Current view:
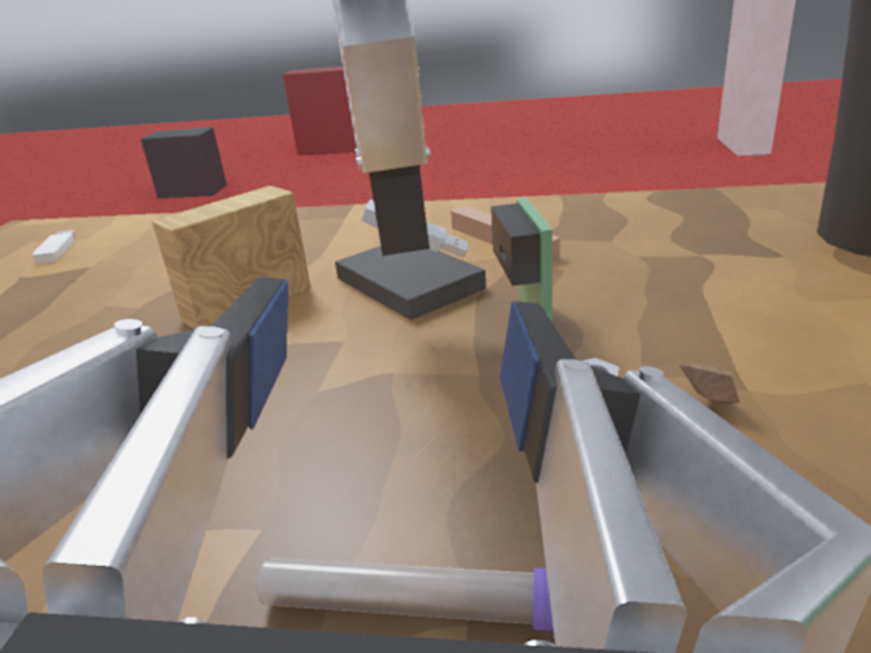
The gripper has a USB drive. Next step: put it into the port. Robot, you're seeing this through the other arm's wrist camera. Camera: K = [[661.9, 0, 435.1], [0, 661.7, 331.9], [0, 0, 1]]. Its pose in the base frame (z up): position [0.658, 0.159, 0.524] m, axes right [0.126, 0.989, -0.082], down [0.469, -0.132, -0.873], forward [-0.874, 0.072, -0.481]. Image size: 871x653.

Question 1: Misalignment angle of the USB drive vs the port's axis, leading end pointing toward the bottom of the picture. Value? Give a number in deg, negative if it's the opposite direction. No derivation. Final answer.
28
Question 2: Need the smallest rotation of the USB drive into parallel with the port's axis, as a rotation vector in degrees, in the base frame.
[26, 0, 12]
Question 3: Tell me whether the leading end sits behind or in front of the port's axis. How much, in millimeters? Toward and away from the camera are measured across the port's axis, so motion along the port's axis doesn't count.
Unclear from this view: somewhere between 6.0 mm in front and 9.0 mm behind. A closer look or another angle would help.
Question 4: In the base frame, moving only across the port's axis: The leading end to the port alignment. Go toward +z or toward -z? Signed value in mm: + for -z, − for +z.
1.9
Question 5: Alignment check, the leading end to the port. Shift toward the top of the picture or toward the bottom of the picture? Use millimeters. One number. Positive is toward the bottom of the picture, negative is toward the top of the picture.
2.9
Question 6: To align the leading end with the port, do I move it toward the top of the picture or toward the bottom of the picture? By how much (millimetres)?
down, 2.9 mm
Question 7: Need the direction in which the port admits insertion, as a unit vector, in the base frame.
[0.00, 1.00, 0.00]
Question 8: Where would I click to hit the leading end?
(466, 250)
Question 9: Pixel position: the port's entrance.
(502, 251)
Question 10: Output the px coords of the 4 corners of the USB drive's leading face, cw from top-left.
(468, 241), (467, 250), (463, 258), (464, 250)
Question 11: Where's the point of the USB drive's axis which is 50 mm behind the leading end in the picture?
(367, 211)
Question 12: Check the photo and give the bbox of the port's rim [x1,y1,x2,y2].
[499, 242, 505, 261]
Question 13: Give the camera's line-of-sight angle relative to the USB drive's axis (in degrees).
85°
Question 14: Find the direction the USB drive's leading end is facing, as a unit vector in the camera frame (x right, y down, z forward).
[0.93, 0.36, 0.10]
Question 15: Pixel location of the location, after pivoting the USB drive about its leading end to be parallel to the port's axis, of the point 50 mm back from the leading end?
(361, 263)
